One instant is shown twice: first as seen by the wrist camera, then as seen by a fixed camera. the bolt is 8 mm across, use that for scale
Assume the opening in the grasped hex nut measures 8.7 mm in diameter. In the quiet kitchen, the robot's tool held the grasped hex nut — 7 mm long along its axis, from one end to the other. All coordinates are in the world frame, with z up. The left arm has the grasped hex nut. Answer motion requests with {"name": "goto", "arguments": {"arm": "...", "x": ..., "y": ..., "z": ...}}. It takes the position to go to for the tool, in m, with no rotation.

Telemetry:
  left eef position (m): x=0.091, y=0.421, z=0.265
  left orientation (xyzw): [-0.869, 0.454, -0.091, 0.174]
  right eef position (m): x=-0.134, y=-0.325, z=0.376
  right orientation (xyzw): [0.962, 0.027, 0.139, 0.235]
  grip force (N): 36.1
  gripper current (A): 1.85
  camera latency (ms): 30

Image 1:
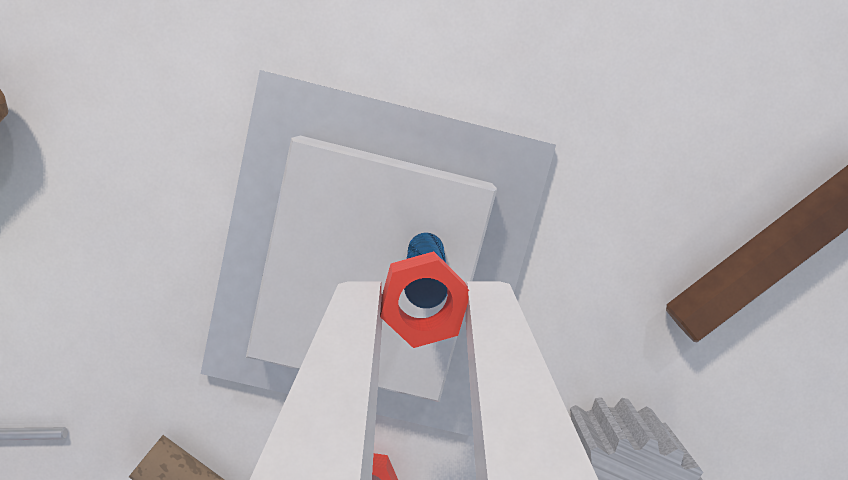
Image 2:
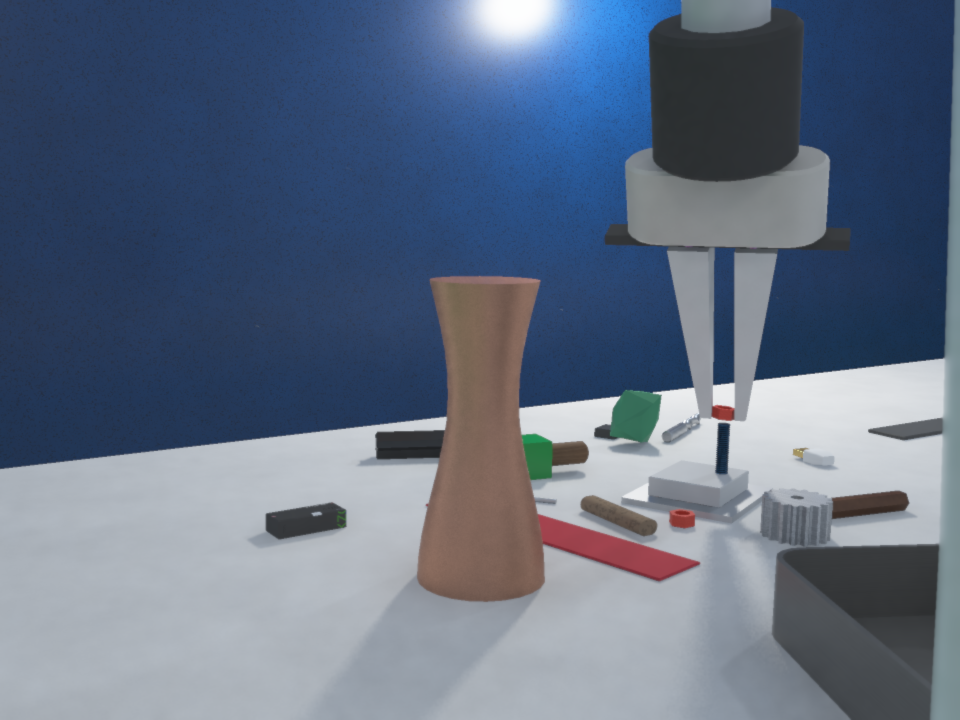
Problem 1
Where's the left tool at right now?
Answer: x=0.091, y=0.421, z=0.265
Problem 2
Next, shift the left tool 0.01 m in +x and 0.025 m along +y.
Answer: {"name": "goto", "arguments": {"arm": "left", "x": 0.101, "y": 0.446, "z": 0.265}}
